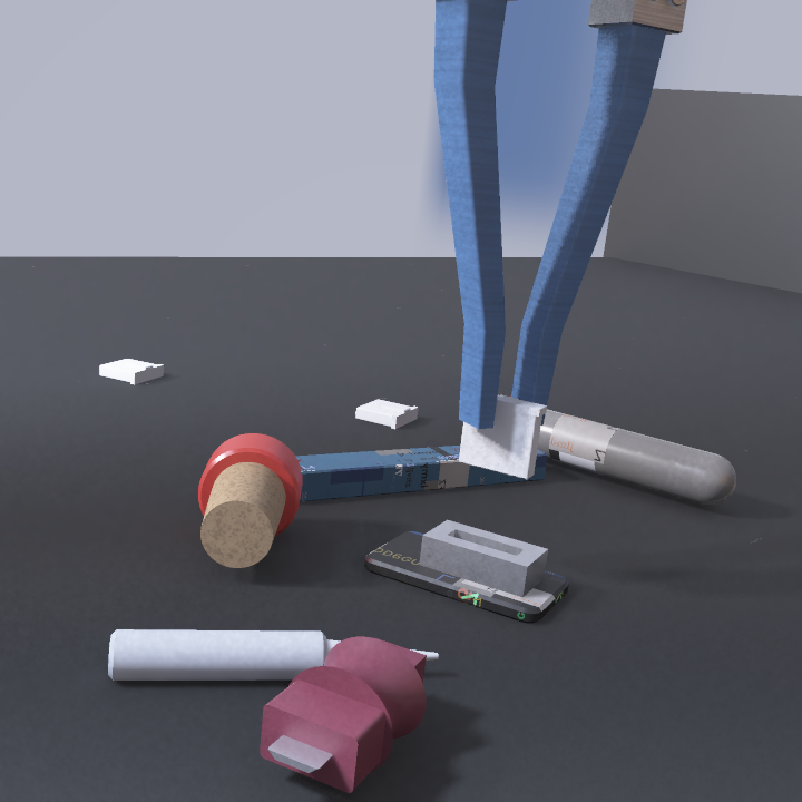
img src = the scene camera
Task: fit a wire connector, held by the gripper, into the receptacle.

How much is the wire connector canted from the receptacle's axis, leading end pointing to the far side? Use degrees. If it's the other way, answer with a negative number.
-0.3

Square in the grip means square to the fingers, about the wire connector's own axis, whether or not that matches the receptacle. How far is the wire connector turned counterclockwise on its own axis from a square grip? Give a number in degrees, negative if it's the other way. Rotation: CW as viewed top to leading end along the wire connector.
+31.7

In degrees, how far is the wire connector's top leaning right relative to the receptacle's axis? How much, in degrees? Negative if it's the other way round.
-0.1

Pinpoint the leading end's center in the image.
[495, 468]

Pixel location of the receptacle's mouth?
[485, 542]

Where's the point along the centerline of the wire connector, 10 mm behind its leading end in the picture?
[500, 433]

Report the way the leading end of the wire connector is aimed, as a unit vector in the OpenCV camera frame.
[-0.10, 0.96, 0.24]

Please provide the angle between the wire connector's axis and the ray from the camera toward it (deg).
72.8 degrees

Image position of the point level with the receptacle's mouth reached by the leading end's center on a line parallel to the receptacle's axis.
[485, 542]
